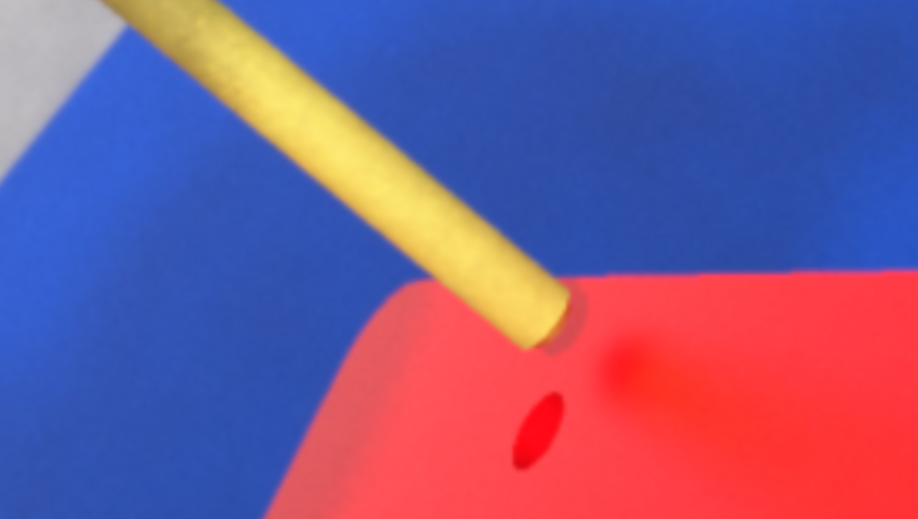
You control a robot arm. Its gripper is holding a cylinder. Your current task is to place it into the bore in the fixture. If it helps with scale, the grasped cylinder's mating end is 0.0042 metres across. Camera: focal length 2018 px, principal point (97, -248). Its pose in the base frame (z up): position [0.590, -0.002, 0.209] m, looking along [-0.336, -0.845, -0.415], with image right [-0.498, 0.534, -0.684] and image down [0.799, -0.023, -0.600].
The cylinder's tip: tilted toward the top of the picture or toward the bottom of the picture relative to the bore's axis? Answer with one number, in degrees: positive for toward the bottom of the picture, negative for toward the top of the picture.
7

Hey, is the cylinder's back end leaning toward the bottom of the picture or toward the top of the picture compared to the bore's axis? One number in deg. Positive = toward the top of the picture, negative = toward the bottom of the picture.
7

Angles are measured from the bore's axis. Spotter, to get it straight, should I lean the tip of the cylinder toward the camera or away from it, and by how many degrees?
Away from the camera, 4°

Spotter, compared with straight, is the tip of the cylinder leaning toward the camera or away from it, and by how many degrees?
Toward the camera, 4°

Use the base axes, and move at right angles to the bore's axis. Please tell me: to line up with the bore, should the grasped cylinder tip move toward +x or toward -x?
+x

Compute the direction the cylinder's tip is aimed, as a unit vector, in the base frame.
[0.13, 0.42, -0.90]

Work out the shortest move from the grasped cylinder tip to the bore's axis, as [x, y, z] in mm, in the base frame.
[5.2, -0.6, -0.2]

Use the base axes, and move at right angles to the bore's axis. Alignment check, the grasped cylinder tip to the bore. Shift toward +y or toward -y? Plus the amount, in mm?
1 mm -y

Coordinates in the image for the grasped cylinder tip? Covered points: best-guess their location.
(552, 325)

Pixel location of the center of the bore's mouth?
(537, 431)

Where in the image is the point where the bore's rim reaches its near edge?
(552, 442)

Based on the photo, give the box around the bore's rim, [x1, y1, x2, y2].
[512, 392, 564, 470]

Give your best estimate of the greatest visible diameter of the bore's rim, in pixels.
88

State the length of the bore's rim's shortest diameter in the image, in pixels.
36

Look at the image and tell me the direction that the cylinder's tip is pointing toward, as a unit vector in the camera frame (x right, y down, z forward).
[0.77, 0.64, -0.02]

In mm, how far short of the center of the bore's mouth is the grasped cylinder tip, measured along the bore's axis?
2 mm

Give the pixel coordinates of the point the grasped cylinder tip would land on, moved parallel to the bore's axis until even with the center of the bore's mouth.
(583, 345)

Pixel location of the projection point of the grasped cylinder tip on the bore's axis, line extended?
(507, 411)

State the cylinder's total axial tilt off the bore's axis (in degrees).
8
